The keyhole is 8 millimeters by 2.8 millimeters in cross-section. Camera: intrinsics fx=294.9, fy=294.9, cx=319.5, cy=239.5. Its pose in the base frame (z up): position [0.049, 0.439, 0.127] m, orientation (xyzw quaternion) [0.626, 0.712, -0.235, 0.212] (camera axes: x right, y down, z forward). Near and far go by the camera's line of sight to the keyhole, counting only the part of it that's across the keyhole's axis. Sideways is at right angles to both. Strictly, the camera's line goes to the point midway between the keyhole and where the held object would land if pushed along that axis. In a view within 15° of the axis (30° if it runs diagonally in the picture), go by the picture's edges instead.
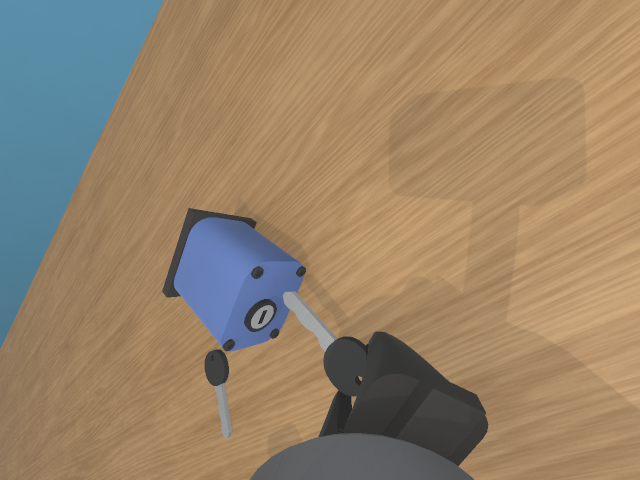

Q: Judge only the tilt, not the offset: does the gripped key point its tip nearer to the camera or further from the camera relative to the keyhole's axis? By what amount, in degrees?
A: nearer, 13 degrees
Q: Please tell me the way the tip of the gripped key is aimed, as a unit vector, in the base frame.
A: [-0.54, -0.83, 0.12]
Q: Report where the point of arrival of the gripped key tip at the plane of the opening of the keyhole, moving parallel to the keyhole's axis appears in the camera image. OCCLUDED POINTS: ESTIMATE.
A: (277, 286)
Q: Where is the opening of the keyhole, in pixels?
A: (262, 316)
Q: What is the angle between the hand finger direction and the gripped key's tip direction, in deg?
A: 61 degrees
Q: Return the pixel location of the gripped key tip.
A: (285, 293)
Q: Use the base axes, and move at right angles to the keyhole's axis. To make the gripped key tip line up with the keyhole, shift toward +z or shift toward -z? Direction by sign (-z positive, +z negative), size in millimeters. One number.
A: -1.5
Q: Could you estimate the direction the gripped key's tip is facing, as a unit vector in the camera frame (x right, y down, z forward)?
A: [-0.66, -0.63, 0.40]
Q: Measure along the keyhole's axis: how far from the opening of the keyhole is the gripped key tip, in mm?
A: 6.4 mm
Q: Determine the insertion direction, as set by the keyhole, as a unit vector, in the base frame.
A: [-0.34, -0.94, 0.00]
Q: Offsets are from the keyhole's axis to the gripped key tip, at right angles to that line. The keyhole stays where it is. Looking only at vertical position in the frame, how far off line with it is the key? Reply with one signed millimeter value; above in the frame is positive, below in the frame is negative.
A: +15.6 mm
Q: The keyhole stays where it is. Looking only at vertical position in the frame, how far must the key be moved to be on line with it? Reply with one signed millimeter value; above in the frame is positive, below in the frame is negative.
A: -15.6 mm
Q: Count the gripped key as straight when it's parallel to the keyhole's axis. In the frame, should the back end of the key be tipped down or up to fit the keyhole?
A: up
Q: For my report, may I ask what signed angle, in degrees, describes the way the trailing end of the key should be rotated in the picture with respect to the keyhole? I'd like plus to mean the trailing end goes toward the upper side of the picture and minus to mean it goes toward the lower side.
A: +7°
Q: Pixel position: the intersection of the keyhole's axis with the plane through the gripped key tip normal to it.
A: (270, 324)
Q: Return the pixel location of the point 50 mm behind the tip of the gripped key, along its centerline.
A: (360, 378)
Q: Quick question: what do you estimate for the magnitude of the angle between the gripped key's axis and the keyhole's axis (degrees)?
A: 15 degrees
